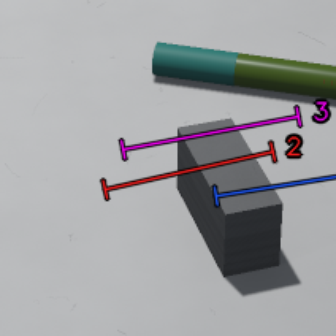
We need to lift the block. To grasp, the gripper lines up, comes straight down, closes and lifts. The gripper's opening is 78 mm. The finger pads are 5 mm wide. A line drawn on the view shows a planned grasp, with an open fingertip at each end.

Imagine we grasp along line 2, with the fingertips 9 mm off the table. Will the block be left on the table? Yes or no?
No
